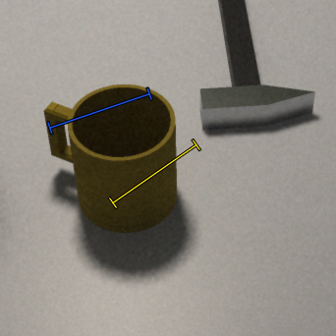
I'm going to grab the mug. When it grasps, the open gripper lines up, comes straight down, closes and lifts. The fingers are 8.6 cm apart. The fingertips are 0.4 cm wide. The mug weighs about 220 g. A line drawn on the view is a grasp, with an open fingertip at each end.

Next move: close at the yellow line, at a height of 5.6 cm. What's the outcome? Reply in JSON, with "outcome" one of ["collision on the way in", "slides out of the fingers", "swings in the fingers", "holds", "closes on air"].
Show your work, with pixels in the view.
Open fingertips: (112, 202) and (196, 145)
Way in: clear.
The fingers overlap it by 2.9 cm from their tips.
They meet a corner or a slope.
That's too steep for friction to hold.
Answer: {"outcome": "slides out of the fingers"}
